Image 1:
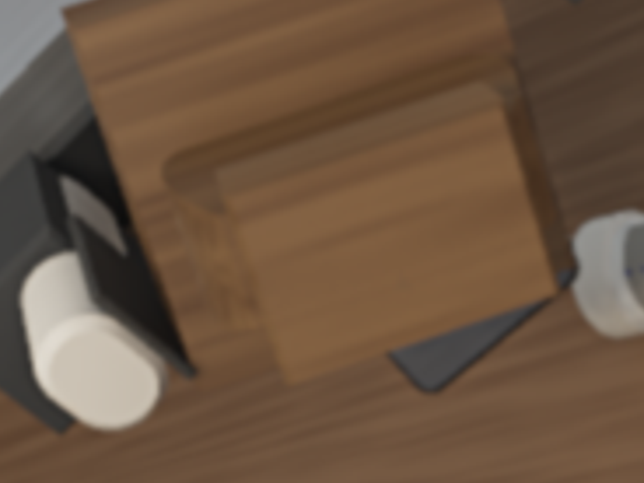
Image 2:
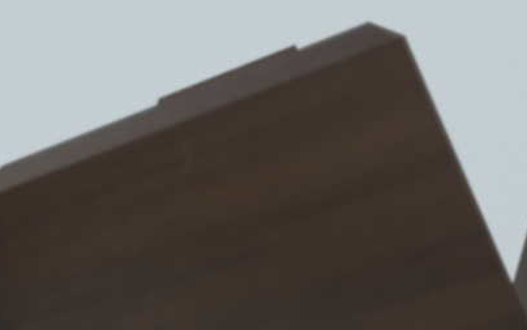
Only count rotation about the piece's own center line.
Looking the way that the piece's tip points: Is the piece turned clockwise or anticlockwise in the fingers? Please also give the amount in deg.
anticlockwise, 27.0°
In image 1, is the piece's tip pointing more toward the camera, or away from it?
toward
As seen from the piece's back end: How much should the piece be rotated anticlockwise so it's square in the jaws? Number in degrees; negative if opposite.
-27.0
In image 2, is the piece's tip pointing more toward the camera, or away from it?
away
